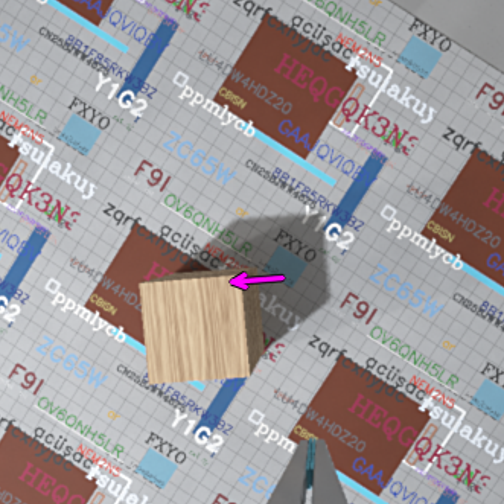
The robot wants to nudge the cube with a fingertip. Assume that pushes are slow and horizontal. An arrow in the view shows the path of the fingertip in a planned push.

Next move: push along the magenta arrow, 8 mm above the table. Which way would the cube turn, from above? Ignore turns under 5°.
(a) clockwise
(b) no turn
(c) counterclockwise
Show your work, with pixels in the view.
The push goes from [282, 278] to [233, 281].
In the view, it goes mostly left.
The center of mass is at [207, 320]. Projected to the push's height, it's at [215, 314].
The push's line passes above the center of mass.
Pushing left, above the center of mass, turns it counterclockwise.
Answer: c
